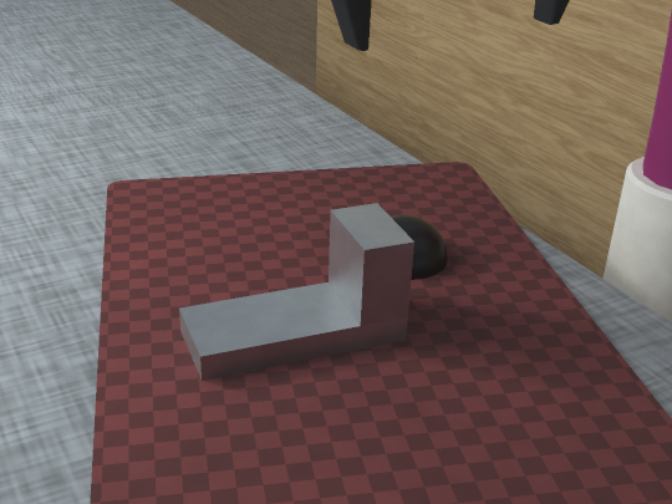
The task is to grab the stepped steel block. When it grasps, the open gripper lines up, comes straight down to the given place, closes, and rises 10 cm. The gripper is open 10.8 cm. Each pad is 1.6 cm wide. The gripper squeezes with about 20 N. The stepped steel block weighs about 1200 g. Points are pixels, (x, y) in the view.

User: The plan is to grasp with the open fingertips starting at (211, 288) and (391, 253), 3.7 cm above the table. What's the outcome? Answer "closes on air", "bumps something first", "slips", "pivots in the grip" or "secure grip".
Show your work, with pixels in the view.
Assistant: Way in: clear.
The fingers overlap it by 2.6 cm from their tips.
Width at the pads: 2.8 cm
Once gripped, the pads press on it head-on.
Weight: about 1200 g
Center of mass: (324, 298), 2.8 cm horizontally from the middle of where it's gripped
The pads can hold that.
Answer: secure grip
